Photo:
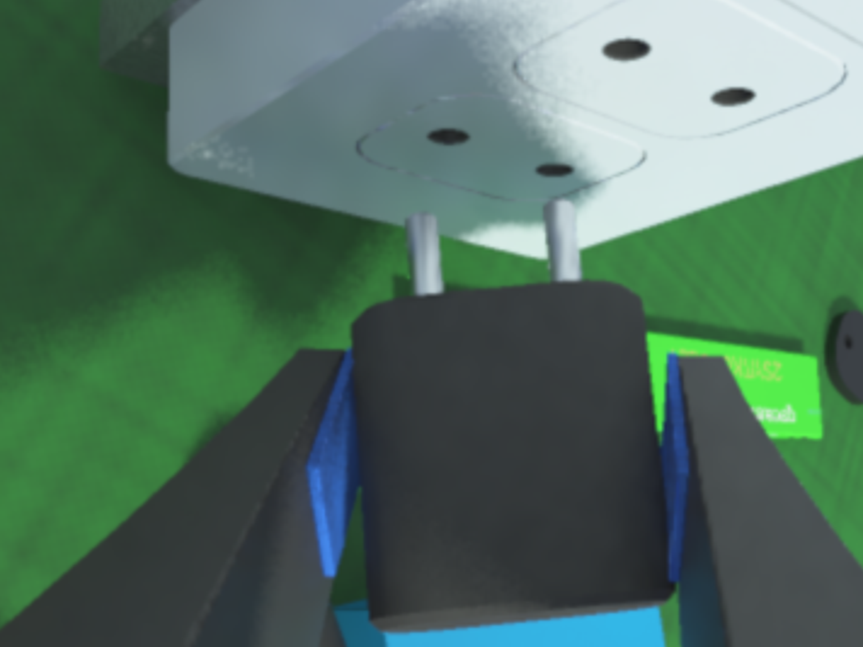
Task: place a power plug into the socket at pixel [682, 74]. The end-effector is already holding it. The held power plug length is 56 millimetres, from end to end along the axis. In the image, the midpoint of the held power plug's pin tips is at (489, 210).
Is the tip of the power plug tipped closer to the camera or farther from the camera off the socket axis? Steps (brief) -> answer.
If it were straight, the power plug would be seen about 71° from end-on
It's seen about 67° from end-on
Its tail end leans 71 - 67 = 4° closer to the camera, so its tip points farther from the camera
Answer: farther

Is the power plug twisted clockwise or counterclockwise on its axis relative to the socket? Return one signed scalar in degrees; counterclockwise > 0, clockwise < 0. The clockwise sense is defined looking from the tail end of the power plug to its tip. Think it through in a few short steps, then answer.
Across its tip, its midline runs from (405, 218) to (573, 202)
Matched to the socket, that would run from (420, 191) to (551, 227)
So it's rolled about 44° counterclockwise
Answer: 44

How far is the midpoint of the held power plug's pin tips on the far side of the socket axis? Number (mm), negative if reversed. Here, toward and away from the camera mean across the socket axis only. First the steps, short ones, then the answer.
Tip at (489, 210), socket at (682, 74)
Gap along the axis ≈ 7.6 mm
Pushed straight in, it lands at (488, 157)
Its miss has a component of 76.6 px farther from the camera
Scale that way ≈ 3.16 px/mm
Offset = 76.6 / 3.16 = 24.2 mm
Answer: 24.2

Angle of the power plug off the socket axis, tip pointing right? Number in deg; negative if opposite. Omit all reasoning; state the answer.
-4
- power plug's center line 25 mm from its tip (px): (505, 385)
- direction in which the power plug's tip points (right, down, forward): [-0.10, -0.98, 0.19]
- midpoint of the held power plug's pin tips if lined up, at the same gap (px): (685, 136)
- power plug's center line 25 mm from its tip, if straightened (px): (493, 389)
